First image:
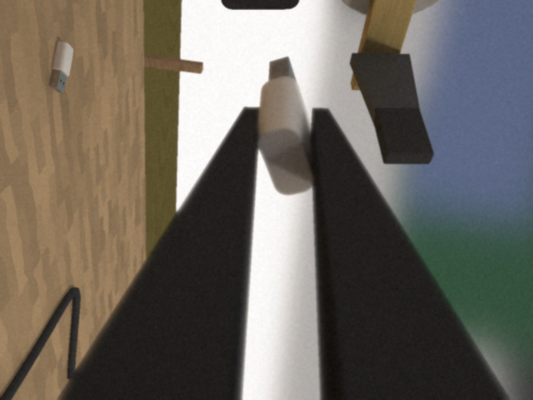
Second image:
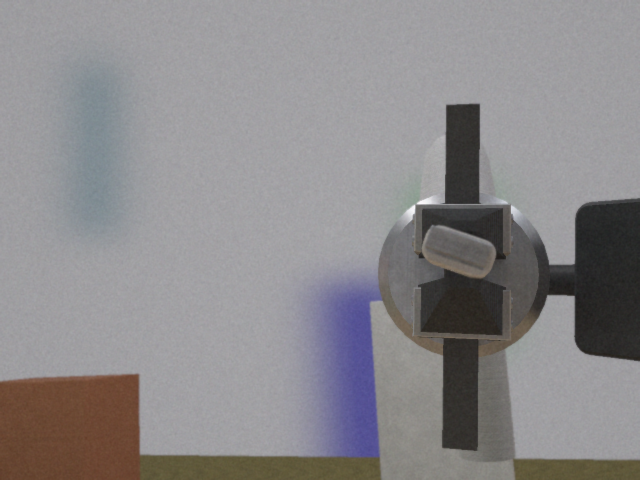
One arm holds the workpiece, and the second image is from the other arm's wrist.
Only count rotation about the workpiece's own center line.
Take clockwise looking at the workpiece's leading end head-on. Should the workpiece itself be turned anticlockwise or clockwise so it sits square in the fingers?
anticlockwise

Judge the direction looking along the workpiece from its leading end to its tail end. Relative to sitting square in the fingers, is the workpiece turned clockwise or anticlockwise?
clockwise

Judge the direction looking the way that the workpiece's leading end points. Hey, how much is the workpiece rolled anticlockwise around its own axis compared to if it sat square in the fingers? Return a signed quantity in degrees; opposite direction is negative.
19

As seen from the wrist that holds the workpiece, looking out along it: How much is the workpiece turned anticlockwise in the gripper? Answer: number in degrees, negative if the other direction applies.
19
